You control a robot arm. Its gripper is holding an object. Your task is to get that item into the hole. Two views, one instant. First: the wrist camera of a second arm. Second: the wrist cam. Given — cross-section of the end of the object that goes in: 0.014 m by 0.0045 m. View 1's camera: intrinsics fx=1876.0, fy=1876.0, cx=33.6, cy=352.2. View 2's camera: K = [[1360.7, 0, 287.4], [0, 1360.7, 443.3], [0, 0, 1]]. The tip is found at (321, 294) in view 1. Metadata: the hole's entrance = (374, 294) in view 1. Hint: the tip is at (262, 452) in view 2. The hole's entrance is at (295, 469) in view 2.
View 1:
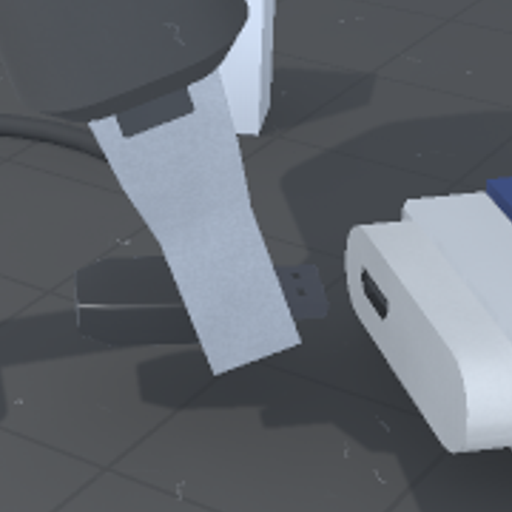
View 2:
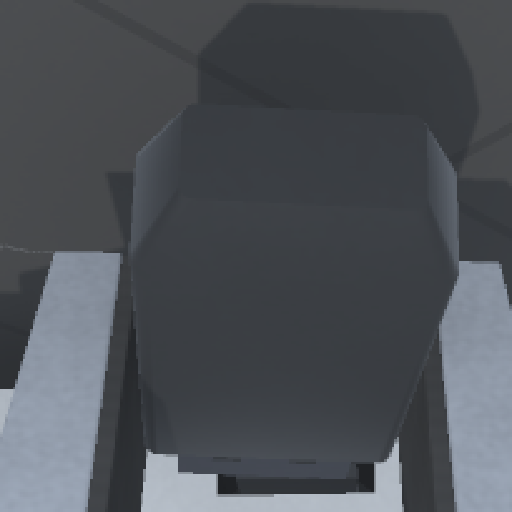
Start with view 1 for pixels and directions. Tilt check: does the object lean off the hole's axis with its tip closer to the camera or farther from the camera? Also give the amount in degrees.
Closer, 7°
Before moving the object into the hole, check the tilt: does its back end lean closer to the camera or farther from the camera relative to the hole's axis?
Farther
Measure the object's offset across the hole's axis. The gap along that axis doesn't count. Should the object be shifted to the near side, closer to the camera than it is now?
No
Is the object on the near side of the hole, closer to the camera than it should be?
Yes
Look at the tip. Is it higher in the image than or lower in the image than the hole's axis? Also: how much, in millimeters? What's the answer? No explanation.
Higher, 1.2 mm
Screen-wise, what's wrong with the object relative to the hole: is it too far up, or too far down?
It's too far up on the screen.
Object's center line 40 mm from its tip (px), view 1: (100, 301)
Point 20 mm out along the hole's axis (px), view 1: (268, 306)
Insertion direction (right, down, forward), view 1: [0.98, -0.11, 0.13]
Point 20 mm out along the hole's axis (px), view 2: (278, 378)
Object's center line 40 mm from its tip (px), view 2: (298, 198)
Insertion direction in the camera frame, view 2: [0.07, 0.37, 0.93]
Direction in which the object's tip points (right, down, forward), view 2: [-0.07, 0.37, 0.93]
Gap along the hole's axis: 10.8 mm
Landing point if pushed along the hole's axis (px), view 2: (273, 495)
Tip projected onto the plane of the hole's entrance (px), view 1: (378, 287)
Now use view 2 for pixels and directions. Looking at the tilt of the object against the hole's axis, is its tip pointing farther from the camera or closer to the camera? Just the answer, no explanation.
Farther
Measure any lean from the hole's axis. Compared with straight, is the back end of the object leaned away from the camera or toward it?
Toward the camera
